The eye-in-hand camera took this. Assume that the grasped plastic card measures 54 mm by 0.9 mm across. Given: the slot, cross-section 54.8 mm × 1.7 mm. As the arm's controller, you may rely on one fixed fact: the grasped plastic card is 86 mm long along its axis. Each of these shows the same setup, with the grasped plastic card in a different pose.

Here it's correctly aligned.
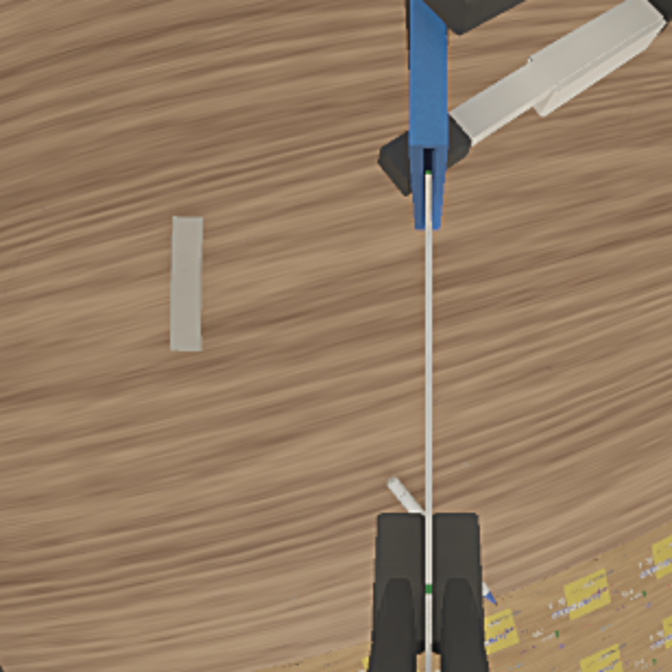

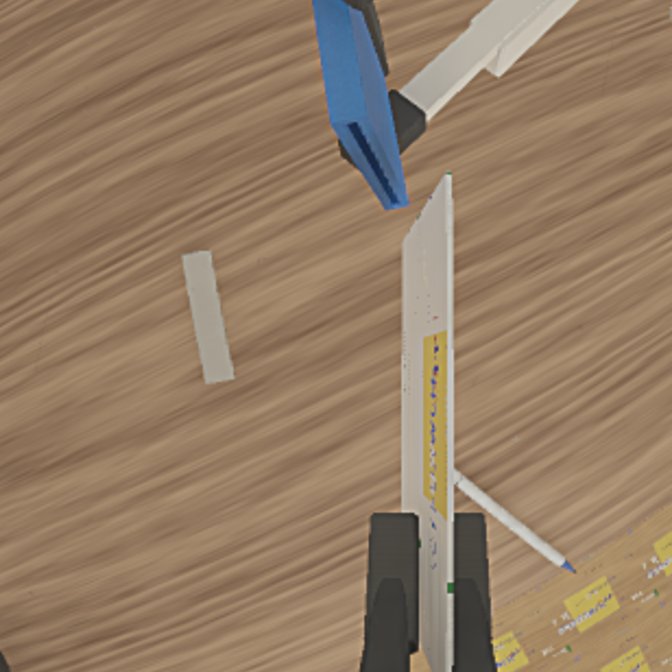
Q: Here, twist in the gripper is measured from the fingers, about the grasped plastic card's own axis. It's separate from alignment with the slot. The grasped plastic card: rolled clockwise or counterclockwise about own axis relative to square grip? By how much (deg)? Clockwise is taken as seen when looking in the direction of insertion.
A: Clockwise, 9 deg
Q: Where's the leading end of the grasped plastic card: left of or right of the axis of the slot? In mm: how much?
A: Right, 7.1 mm
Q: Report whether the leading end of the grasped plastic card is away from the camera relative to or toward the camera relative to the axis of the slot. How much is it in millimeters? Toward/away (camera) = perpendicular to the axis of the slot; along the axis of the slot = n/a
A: Toward, 0.3 mm
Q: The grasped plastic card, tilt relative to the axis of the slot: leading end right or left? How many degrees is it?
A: Right, 11 deg
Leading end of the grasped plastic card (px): [422, 213]
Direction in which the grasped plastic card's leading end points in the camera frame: [0.00, -0.98, 0.20]
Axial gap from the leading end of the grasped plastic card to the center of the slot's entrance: 9.8 mm

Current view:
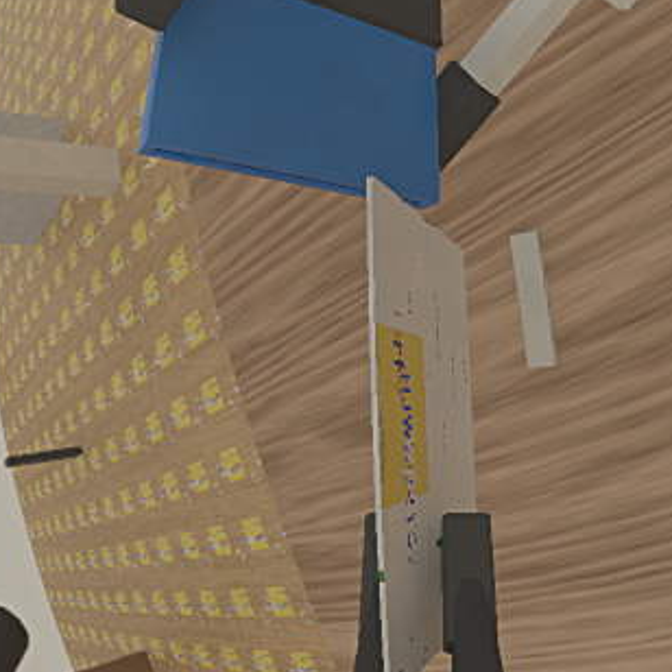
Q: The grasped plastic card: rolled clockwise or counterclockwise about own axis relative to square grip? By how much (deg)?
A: Counterclockwise, 19 deg
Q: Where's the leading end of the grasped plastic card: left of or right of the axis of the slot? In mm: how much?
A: Right, 23.2 mm
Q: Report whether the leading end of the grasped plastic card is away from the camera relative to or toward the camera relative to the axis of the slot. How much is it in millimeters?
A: Away, 16.3 mm
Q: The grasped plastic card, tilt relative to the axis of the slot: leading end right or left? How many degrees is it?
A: Left, 1 deg
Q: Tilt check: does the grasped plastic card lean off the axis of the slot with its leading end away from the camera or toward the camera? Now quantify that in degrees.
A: Away, 2 deg
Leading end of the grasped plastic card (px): [423, 218]
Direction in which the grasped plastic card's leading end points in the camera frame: [-0.04, -0.96, 0.27]
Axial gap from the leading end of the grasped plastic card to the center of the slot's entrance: 2.6 mm

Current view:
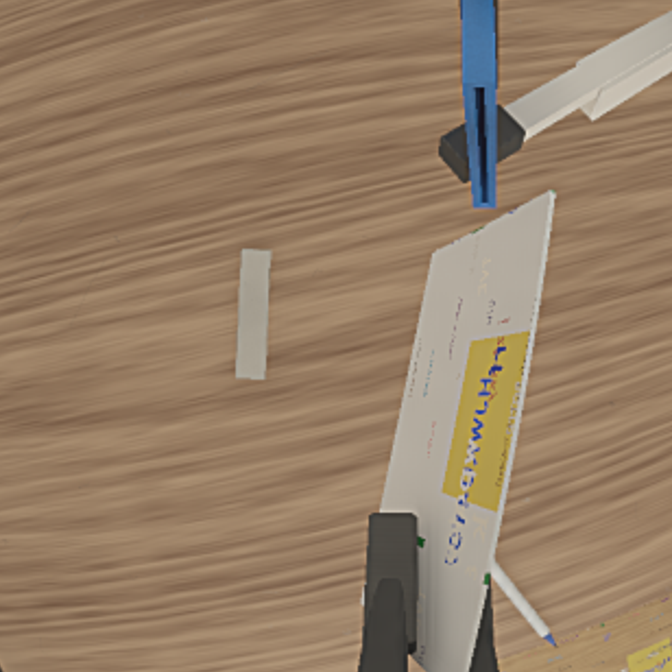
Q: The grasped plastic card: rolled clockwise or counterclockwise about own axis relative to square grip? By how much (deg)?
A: Clockwise, 22 deg
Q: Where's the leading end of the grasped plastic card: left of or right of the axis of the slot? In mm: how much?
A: 0.0 mm
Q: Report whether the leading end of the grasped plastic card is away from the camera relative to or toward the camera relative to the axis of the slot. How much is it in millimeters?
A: 0.0 mm
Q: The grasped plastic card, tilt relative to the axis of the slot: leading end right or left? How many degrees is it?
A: Right, 10 deg
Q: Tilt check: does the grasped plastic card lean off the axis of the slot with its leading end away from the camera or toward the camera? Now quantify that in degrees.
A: 0 deg
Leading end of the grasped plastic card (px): [483, 226]
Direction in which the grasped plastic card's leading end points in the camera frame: [0.19, -0.94, 0.30]
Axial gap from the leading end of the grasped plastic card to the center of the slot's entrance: 16.0 mm

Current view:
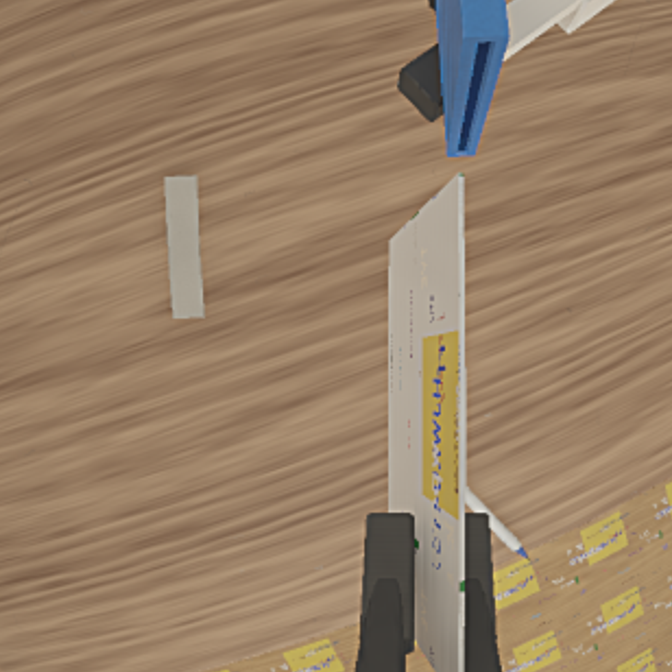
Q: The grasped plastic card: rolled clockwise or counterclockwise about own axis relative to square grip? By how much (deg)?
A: Clockwise, 15 deg
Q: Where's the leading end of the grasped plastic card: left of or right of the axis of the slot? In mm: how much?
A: Left, 10.8 mm
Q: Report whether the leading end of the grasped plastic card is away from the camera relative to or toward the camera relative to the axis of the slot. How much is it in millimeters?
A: Away, 19.9 mm
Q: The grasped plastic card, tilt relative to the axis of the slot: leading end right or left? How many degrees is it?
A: Right, 4 deg
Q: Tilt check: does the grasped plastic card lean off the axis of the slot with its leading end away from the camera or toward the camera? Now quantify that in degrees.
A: Away, 4 deg
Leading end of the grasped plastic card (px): [418, 213]
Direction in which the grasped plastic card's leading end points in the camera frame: [0.00, -0.98, 0.20]
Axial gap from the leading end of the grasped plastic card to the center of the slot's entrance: 13.4 mm
